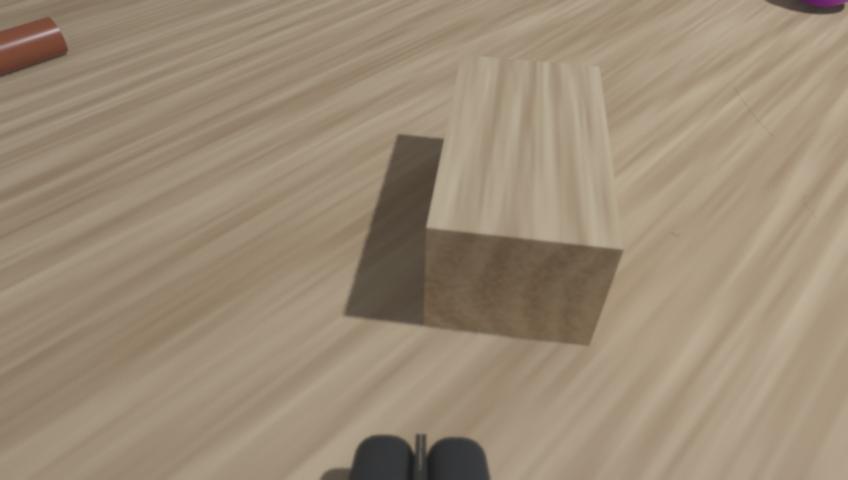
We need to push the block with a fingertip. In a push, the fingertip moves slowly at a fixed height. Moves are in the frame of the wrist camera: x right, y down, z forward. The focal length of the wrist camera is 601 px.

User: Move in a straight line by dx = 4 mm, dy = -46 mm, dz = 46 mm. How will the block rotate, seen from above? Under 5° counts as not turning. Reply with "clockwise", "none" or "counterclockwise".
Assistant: clockwise
